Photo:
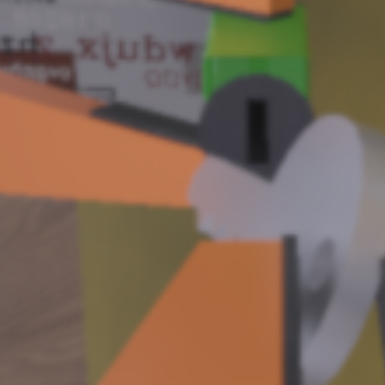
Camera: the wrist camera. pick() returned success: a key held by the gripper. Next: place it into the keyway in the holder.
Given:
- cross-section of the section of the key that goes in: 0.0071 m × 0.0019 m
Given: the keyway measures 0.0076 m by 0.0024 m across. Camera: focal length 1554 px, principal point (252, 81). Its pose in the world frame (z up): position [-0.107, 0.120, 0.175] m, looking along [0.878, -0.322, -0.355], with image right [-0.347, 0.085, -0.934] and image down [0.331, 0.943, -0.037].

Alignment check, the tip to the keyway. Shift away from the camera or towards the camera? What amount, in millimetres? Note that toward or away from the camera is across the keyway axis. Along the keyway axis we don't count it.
Towards, 1 mm
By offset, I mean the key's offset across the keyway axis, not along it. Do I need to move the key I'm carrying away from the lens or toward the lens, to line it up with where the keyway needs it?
I need to move it toward the lens.
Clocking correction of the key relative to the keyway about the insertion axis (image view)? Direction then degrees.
CCW 22 deg
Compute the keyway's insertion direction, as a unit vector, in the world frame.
[0.76, -0.55, -0.35]
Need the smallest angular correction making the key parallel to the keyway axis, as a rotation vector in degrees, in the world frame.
[6, 15, -12]
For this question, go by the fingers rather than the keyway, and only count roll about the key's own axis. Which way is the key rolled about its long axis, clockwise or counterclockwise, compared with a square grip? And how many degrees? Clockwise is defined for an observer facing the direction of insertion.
Clockwise, 21 degrees
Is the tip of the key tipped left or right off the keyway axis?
Left
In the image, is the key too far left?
Yes
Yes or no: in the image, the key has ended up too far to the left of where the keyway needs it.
Yes
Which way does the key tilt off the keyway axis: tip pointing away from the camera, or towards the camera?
Away
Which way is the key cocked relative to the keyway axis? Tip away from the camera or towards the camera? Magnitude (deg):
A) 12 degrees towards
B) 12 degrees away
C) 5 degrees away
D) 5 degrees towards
B
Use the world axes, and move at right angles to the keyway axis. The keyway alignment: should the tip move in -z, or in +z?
-z
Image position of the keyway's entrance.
(257, 130)
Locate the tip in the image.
(198, 188)
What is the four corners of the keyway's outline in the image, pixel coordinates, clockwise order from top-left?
(245, 97), (268, 97), (268, 163), (247, 163)
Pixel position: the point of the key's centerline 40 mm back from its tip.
(329, 263)
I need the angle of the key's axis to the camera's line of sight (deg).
16 degrees
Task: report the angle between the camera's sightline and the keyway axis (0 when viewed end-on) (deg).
17 degrees
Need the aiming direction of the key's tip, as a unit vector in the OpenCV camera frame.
[-0.27, -0.07, 0.96]
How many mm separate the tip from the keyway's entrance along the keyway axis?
19 mm
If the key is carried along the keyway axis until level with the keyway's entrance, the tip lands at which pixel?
(207, 133)
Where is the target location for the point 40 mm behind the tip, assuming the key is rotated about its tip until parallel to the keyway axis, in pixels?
(171, 364)
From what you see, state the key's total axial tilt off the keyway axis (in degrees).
20 degrees
